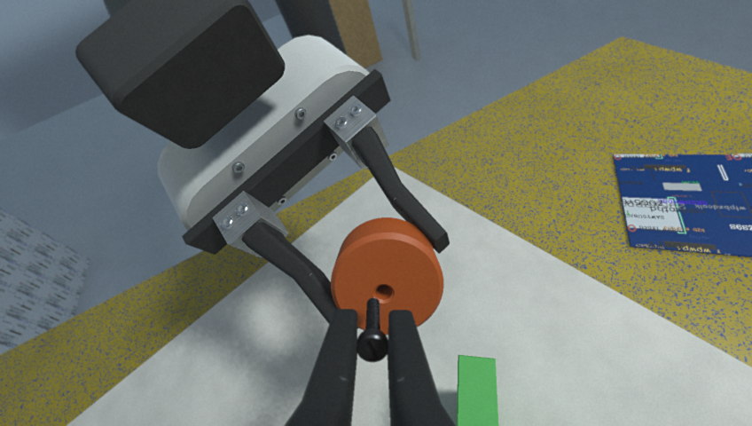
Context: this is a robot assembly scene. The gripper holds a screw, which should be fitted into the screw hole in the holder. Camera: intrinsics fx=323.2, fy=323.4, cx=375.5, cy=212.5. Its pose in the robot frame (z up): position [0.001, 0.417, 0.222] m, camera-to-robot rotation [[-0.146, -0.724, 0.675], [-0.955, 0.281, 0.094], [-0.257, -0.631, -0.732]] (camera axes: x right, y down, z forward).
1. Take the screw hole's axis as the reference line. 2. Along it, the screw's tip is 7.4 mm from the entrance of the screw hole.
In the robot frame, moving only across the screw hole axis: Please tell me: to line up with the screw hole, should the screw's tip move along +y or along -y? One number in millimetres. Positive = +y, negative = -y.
-3
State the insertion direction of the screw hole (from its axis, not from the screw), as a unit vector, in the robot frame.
[0.84, 0.00, -0.55]
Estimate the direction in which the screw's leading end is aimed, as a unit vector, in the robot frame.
[0.84, 0.02, -0.55]
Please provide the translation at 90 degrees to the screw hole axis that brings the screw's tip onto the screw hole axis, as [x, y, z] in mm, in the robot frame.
[-1.0, -2.7, -1.6]
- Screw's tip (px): (373, 303)
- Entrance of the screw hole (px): (383, 293)
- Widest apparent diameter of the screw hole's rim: 17 px
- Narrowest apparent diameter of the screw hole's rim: 15 px
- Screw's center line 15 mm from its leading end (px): (372, 334)
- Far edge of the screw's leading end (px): (373, 309)
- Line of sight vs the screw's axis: 30°
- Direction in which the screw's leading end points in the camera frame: [0.00, -0.26, 0.97]
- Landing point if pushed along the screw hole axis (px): (373, 290)
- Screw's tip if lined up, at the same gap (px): (383, 306)
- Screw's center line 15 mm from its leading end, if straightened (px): (371, 334)
